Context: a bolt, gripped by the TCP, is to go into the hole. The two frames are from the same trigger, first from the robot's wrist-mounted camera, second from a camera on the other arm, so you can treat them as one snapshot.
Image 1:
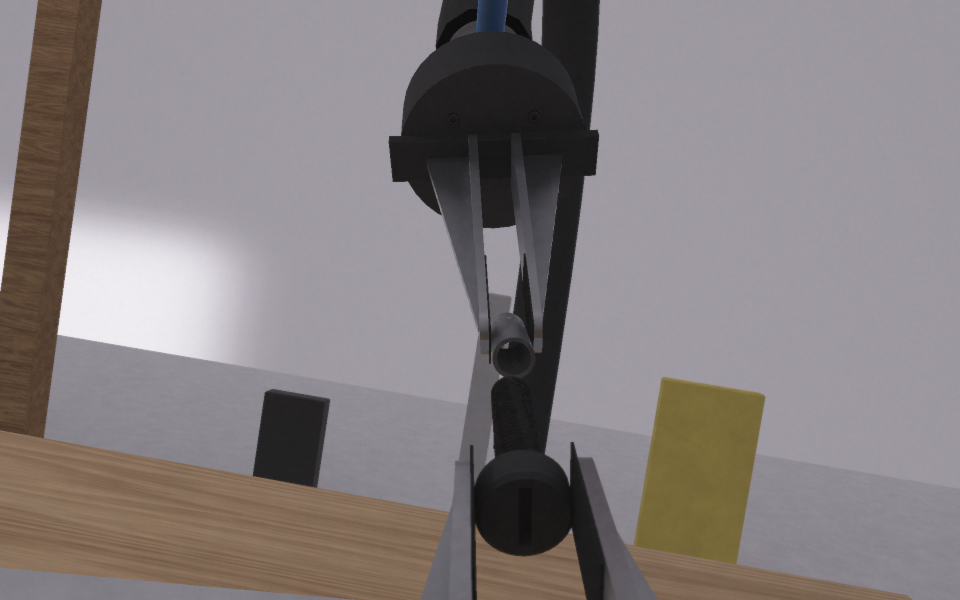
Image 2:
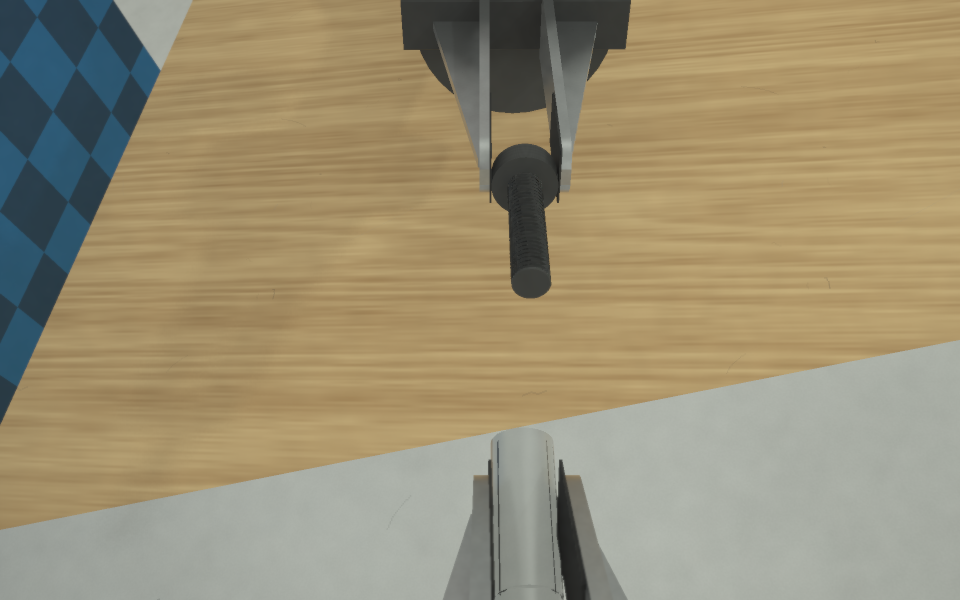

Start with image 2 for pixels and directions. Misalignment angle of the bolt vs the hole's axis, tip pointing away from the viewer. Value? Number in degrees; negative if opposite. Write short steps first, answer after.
Tip at [531, 284]
50 mm back along its center line: [524, 175]
If it were straight, that would be at [523, 150]
The difference has a component of 23.5 px away from the viewer
At about 2.72 px/mm, that's 23.5 / 2.72 = 8.6 mm
Its rear end leans asin(8.6 / 50) = 10° that way, so its tip points toward the viewer
So: -10
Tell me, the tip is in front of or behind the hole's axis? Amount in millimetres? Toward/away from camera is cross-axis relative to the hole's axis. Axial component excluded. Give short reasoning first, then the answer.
Image 2: tip at [531, 284], hole at [521, 443]
Image 1: tip at [510, 392], hole at [513, 358]
Let g be the gap along the axis, d the offset away from image 2's camera, and s the offset to the right in image 2
s ≈ 3.7 mm
In image 2 it looks 37.8 mm out along the axis: 0.87 g - 0.5 d + 0.01 s = 37.8
In image 1 it looks 8.1 mm out along the axis: 0.25 g + 0.93 d - 0.28 s = 8.1
Solving: g = 42.5 mm, d = -1.6 mm
So: 1.6 mm in front
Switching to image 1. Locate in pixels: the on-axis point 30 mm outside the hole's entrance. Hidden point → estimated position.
[521, 385]
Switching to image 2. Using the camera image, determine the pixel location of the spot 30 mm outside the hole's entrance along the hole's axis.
[517, 330]
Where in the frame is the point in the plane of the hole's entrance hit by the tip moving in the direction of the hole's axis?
[539, 439]
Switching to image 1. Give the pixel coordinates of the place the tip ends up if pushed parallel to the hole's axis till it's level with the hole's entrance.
[501, 352]
